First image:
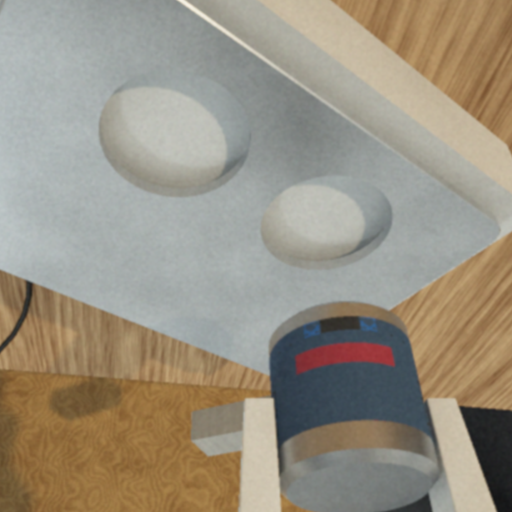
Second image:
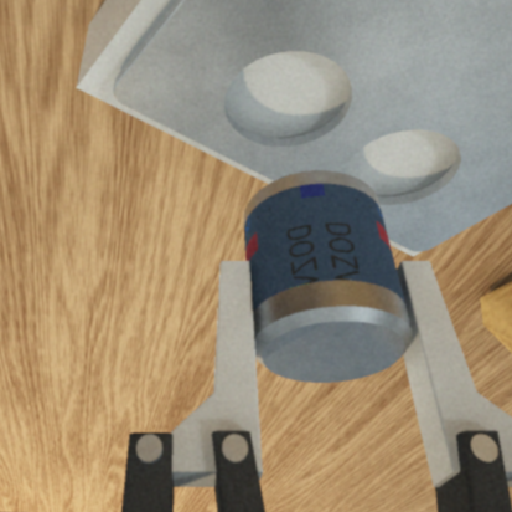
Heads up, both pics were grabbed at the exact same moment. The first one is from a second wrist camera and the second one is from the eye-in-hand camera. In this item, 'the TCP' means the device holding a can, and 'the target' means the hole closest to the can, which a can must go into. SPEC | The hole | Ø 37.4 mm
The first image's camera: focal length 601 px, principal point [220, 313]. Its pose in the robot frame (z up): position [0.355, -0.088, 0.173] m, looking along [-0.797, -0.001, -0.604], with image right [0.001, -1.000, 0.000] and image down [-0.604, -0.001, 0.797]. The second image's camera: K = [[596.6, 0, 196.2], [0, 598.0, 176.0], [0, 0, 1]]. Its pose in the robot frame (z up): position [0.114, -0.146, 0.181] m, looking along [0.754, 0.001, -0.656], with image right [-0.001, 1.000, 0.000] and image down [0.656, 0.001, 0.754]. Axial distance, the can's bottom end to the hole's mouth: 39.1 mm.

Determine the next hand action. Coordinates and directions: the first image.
Shift the can 1.5 mm right. Then slide it straight in.
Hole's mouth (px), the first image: [325, 226]
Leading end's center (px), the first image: [336, 337]
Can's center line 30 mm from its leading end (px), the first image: [352, 452]
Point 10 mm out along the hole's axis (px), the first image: [329, 252]
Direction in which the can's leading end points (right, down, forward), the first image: [0.00, -0.80, 0.60]
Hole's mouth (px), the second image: [287, 102]
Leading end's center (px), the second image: [309, 209]
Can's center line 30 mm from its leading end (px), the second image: [326, 317]
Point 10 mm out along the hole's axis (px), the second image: [291, 126]
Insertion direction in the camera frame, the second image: [0.00, -0.75, 0.66]
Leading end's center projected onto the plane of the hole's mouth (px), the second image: [293, 104]
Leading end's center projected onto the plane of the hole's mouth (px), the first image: [320, 225]
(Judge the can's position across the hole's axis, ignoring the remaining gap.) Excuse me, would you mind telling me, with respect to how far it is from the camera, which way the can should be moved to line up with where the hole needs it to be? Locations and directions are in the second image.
Nearer the camera
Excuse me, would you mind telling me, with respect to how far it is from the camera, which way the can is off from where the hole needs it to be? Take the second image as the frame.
Too far from the camera
